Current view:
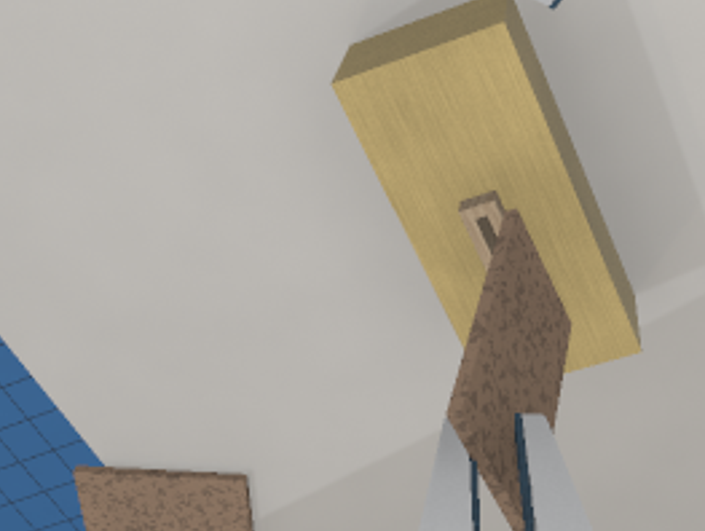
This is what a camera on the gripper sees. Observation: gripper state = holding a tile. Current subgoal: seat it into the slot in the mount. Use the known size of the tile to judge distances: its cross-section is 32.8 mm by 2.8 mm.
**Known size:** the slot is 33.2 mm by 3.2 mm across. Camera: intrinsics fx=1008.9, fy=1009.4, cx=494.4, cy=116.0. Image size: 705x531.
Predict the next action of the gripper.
Swing the tile's rear end 7.2° to the right and 6.9° nearer to the camera, pivoting on its tip. Shift the tile 7.5 mm to the left and 18.0 mm further from the camera. Then slide it straight in.

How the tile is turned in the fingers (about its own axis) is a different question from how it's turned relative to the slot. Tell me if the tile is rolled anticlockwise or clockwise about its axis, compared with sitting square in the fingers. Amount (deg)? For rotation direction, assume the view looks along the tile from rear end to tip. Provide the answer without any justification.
23.6° anticlockwise
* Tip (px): [539, 268]
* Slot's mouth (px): [506, 272]
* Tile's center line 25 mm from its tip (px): [520, 352]
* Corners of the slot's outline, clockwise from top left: [474, 219], [487, 215], [536, 323], [525, 326]
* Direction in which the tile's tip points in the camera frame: [0.18, -0.52, 0.83]
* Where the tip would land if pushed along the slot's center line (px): [541, 210]
